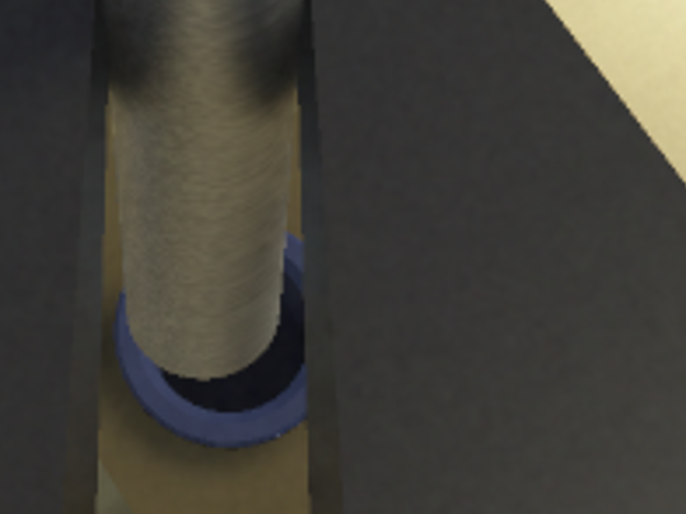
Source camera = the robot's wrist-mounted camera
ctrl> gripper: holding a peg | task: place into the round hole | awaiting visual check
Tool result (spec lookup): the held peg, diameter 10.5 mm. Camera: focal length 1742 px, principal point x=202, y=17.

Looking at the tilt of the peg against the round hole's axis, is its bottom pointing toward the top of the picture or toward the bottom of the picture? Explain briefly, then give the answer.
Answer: Bottom at x=202, y=307
30 mm back along its center line: x=202, y=55
If it were straight, that would be at x=191, y=249
The difference has a component of 200.6 px toward the top of the picture
At about 18.51 px/mm, that's 200.6 / 18.51 = 10.8 mm
Its top leans asin(10.8 / 30) = 21° that way, so its bottom points toward the bottom of the picture
So: down
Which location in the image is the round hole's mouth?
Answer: x=228, y=328
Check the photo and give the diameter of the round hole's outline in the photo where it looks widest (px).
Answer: 166
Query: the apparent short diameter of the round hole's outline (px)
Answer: 163
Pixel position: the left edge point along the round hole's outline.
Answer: x=147, y=328
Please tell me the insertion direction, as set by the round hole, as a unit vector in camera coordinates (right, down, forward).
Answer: [0.02, 0.26, 0.96]
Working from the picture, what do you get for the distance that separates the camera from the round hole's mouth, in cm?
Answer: 14.5 cm
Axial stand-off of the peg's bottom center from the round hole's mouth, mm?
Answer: Can't tell exactly when looking along the axis: roughly 13 to 28 mm. A look from the side would help.
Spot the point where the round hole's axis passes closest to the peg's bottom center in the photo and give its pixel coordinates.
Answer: x=226, y=297
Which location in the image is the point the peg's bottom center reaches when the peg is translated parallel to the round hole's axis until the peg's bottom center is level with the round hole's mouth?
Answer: x=208, y=337
